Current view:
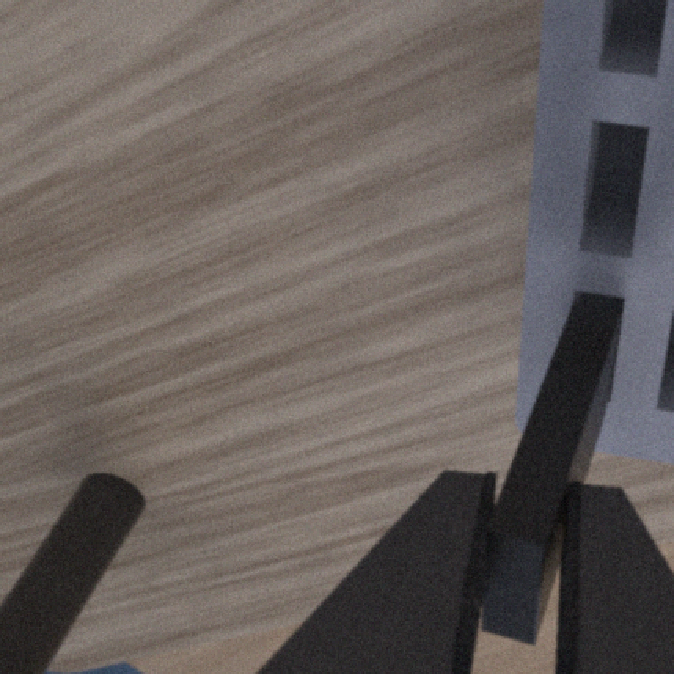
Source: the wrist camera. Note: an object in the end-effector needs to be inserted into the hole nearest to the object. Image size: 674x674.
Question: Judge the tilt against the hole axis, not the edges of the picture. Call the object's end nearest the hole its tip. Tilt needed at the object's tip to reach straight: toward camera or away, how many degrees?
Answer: Away, 3°
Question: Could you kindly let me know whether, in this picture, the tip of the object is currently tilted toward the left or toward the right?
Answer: The tip is tilted toward the right.
